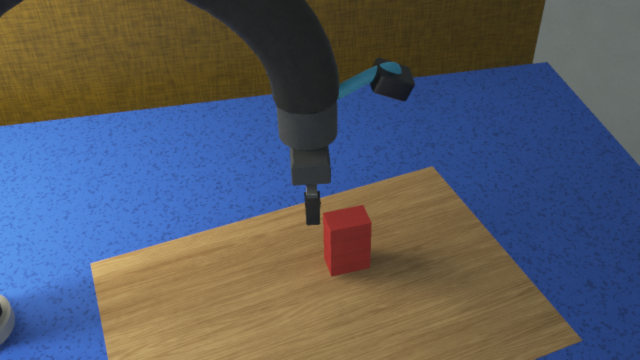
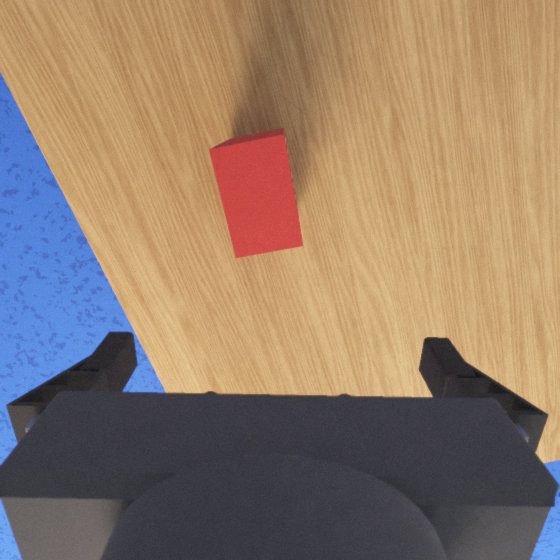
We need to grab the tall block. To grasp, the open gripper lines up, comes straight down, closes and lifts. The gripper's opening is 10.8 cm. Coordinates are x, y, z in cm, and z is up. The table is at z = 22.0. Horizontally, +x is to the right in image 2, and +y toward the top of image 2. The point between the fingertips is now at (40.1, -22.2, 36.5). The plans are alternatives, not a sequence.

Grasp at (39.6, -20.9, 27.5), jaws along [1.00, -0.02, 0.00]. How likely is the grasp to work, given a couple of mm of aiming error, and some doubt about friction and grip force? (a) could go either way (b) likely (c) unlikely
c

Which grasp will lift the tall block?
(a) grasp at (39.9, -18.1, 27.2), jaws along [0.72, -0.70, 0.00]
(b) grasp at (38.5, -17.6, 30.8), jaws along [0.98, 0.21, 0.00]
(a)

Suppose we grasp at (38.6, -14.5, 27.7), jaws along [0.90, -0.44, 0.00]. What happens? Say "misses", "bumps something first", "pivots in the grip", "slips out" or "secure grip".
slips out

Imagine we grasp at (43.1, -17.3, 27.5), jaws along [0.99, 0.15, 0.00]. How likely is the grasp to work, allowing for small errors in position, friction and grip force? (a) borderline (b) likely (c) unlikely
c

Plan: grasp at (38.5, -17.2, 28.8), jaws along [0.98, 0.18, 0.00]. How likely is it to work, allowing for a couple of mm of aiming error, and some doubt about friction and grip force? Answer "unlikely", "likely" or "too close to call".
likely

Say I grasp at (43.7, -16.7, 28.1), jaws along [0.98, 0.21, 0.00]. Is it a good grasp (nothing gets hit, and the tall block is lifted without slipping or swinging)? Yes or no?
No

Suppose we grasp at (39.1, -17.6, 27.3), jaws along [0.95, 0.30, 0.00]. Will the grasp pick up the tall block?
Yes

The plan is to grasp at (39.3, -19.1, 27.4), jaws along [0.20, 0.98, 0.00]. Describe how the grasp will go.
It's held firmly, and lifts cleanly.

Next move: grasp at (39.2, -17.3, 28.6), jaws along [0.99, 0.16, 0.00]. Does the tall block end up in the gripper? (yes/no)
yes

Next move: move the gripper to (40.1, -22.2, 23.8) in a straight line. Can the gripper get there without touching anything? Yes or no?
No

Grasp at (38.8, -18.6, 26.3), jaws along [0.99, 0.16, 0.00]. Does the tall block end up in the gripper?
Yes
